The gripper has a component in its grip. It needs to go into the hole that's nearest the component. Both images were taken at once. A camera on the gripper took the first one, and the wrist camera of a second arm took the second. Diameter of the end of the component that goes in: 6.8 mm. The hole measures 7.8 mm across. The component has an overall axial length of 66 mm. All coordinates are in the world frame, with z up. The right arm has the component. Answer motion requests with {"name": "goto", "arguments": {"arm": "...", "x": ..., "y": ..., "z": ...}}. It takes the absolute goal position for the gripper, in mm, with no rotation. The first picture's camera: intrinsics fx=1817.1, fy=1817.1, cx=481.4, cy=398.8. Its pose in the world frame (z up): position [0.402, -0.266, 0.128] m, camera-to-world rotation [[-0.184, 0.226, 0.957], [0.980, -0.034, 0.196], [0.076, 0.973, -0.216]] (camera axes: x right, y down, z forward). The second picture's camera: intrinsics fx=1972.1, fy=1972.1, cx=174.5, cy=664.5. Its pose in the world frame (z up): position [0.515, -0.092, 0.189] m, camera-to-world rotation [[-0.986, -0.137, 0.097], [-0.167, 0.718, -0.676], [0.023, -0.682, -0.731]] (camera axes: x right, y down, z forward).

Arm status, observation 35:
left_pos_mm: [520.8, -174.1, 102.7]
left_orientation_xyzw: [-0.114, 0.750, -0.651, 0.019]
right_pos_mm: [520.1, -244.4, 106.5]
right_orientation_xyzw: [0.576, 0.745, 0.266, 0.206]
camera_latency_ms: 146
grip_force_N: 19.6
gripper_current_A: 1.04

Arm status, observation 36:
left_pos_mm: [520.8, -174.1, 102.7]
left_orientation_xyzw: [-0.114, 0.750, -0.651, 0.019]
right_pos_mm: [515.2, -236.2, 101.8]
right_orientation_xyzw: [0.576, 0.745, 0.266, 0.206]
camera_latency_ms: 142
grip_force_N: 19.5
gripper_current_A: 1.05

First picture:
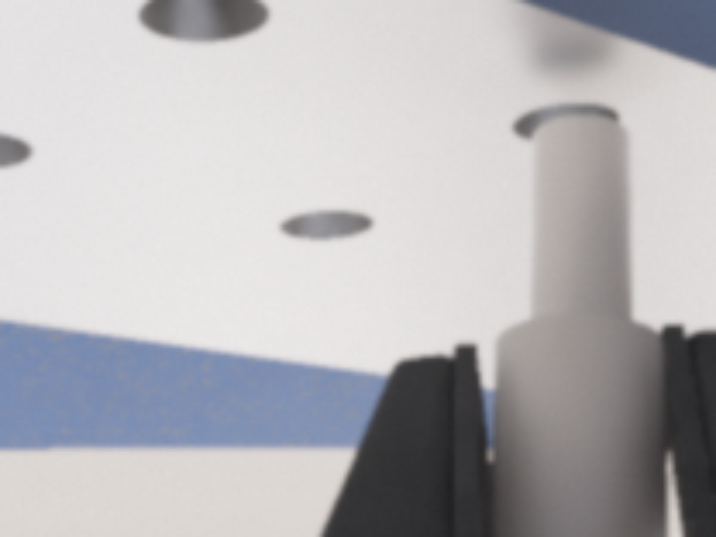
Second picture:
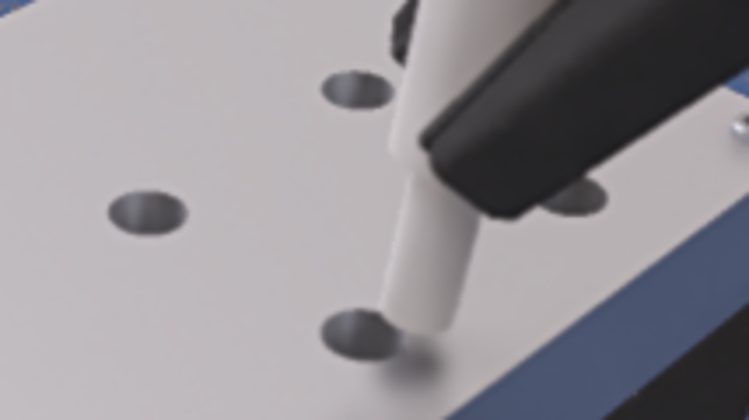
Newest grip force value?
19.5 N
